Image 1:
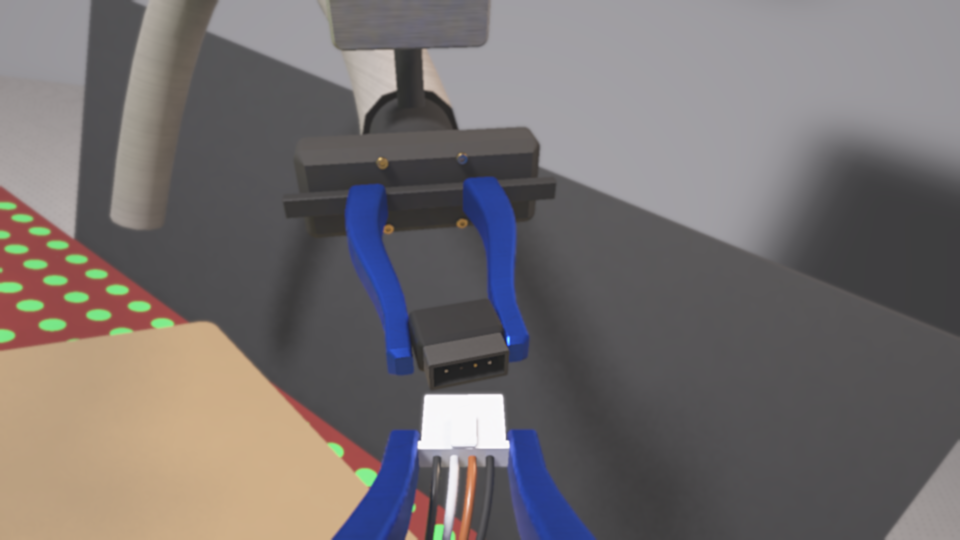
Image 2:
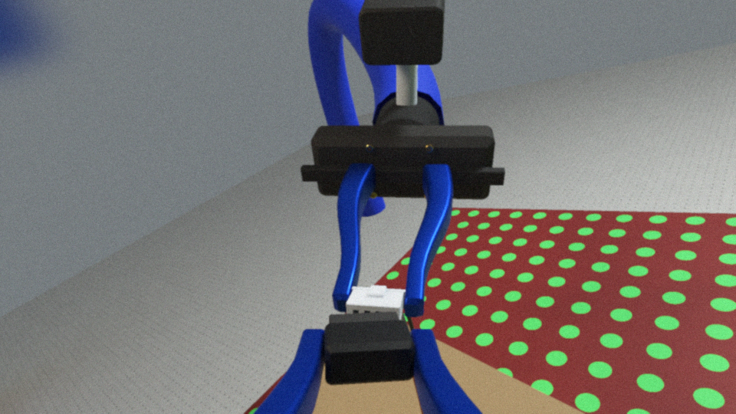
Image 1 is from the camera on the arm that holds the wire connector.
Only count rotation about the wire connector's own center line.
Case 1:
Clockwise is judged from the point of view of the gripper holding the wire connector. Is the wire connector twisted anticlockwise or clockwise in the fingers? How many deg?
0 deg
